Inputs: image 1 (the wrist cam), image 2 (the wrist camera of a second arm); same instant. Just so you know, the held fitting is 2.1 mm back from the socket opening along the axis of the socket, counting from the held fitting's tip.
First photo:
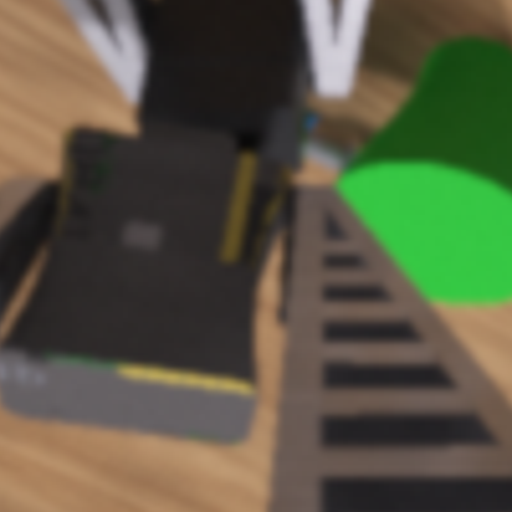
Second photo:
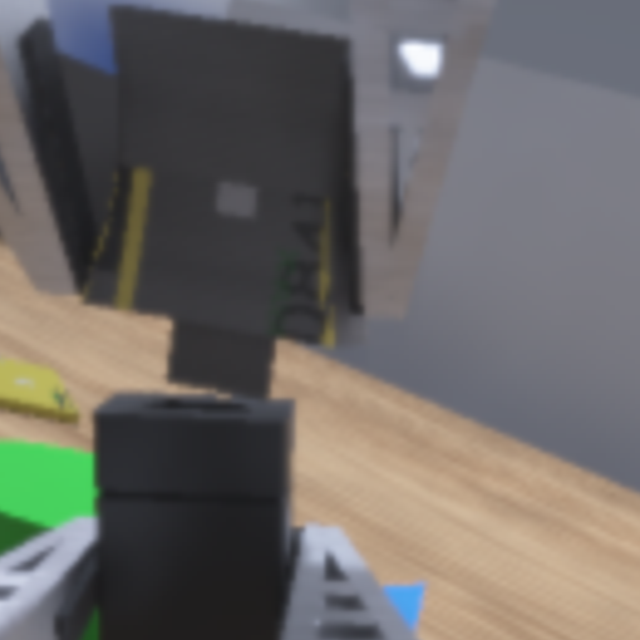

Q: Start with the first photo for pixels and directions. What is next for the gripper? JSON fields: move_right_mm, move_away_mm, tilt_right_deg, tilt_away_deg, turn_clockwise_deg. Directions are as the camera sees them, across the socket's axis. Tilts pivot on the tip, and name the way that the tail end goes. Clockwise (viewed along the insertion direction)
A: {"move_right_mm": 3.4, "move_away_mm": 3.0, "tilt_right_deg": 5, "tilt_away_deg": -5, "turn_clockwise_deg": -14}
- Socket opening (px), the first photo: x=222, y=145
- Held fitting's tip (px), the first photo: x=189, y=138
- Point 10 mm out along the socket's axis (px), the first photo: x=214, y=219
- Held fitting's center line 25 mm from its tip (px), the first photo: x=137, y=357
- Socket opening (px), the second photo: x=199, y=405
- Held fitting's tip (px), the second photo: x=223, y=391
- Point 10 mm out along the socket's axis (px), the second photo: x=199, y=295
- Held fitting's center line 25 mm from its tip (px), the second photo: x=258, y=97
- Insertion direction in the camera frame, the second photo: [-0.07, 0.96, 0.26]
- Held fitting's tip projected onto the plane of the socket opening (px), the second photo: x=223, y=414
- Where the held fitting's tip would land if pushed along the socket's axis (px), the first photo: x=191, y=123

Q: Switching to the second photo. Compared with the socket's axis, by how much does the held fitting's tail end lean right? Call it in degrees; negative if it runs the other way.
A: 6
